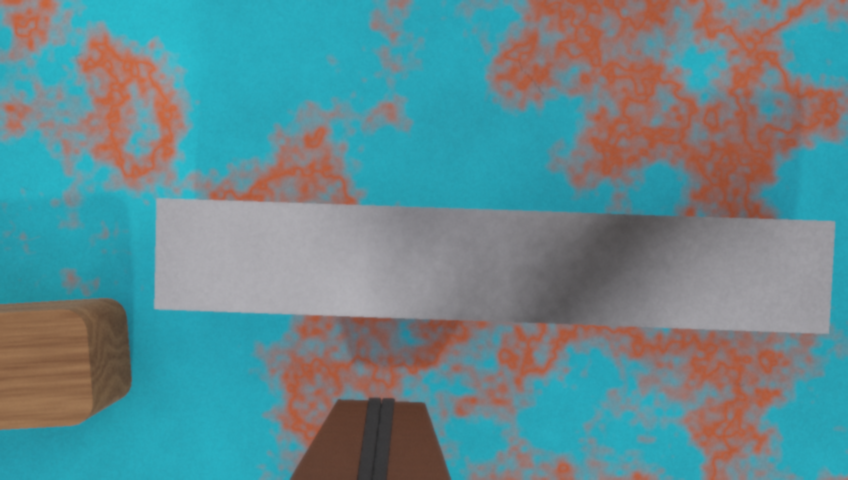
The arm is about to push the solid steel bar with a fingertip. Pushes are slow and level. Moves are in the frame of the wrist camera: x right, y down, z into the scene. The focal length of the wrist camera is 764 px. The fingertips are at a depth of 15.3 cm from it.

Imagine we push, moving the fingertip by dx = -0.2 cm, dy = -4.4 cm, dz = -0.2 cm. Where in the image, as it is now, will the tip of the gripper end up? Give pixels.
(373, 201)

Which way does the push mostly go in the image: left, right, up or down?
up

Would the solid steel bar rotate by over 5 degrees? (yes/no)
yes

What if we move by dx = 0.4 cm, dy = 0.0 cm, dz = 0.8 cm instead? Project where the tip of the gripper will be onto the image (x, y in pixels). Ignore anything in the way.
(404, 412)
